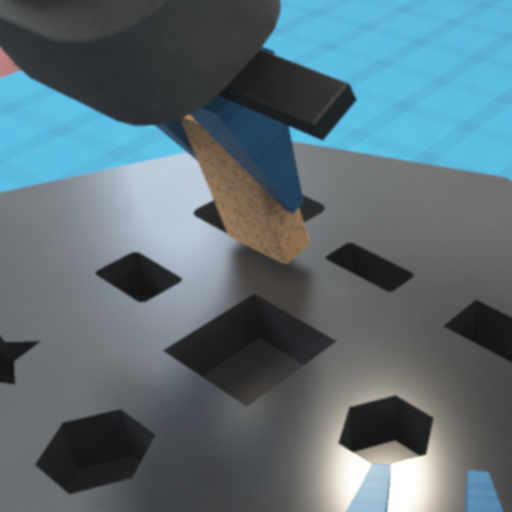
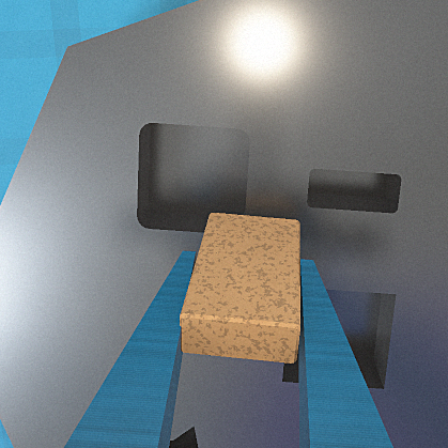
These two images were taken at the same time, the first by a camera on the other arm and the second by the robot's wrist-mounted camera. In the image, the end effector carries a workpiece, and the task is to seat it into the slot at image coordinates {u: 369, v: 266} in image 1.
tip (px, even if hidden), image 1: (269, 240)
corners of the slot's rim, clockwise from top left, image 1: (323, 257), (349, 241), (416, 274), (390, 293)
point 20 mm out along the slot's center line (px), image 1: (368, 211)
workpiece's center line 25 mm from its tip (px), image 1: (246, 177)
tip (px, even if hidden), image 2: (253, 231)
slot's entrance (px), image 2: (353, 191)
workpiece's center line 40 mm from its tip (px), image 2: (240, 323)
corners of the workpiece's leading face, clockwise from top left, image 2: (211, 213), (297, 220), (294, 249), (210, 242)
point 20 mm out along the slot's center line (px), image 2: (366, 211)
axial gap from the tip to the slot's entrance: 3.6 mm
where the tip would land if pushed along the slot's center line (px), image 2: (253, 227)
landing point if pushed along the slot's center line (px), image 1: (270, 249)

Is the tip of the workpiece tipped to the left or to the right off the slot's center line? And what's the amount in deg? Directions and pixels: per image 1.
right, 11°

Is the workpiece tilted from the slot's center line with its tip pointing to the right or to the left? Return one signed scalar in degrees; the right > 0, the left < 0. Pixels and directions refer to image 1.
11

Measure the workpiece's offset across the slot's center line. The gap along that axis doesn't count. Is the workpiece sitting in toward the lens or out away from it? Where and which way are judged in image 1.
out

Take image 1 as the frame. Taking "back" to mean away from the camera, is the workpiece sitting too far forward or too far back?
too far back

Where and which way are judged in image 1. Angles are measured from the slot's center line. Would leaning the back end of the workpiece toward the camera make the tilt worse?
Yes

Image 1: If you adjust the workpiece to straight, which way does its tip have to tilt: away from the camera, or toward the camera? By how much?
Toward the camera, 7 degrees

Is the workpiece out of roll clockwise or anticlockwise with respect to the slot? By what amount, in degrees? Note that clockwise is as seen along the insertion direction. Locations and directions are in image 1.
0°

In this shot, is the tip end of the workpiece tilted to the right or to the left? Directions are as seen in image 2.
It's tilted to the right.

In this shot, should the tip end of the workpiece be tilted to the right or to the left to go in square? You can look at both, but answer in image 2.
It should be tilted to the left.

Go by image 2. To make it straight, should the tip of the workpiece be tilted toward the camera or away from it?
The tip should be tilted 11° away from the camera.

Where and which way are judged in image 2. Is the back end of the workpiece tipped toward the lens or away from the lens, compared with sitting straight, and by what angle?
Away from the lens, 11°
